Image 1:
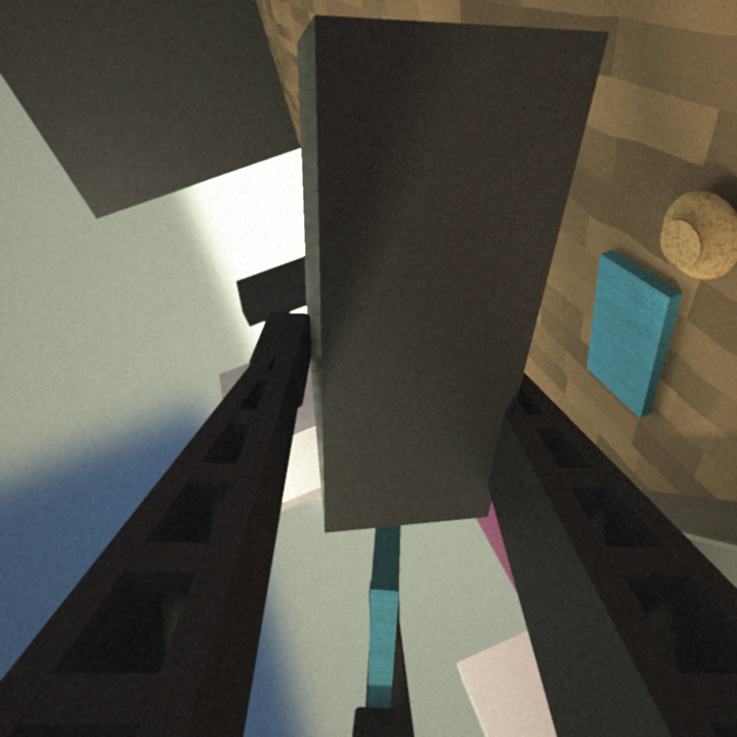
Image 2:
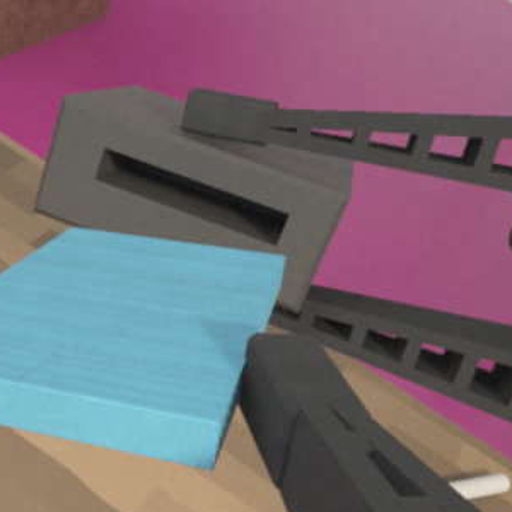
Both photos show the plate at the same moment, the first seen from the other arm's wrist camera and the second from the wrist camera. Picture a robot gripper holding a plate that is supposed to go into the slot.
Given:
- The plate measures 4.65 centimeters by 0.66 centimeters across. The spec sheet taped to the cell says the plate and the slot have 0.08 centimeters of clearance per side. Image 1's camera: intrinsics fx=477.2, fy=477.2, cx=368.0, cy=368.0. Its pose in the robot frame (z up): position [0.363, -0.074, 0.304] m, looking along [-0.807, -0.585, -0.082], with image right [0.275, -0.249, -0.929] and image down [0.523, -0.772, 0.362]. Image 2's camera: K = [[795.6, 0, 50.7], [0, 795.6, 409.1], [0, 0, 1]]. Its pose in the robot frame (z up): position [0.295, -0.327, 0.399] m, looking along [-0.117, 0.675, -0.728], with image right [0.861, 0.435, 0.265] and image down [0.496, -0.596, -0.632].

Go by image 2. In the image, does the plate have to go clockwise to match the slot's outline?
Yes.

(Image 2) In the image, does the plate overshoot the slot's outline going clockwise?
No.

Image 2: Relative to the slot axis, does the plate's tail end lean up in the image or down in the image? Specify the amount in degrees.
down, 1 degree

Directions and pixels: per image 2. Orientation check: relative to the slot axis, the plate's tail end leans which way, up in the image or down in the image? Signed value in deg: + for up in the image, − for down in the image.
-1

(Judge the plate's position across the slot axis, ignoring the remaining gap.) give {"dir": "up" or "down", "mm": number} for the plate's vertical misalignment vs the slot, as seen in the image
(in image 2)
{"dir": "down", "mm": 8}

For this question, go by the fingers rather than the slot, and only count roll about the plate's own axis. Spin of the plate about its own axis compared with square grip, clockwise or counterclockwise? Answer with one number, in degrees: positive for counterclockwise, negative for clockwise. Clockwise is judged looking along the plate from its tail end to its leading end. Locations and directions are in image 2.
0
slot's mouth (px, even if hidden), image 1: [364, 413]
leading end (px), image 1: [389, 510]
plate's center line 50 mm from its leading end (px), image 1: [384, 614]
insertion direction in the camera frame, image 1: [0.04, -0.84, -0.54]
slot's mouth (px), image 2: [189, 196]
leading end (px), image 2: [173, 255]
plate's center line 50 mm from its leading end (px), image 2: [107, 329]
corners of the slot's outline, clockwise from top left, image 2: [104, 147], [289, 214], [276, 246], [94, 179]
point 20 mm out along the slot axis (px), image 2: [172, 209]
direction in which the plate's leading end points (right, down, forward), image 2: [0.34, -0.41, 0.85]
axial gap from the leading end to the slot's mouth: 30 mm
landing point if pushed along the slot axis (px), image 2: [197, 229]
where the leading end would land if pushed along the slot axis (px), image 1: [396, 424]
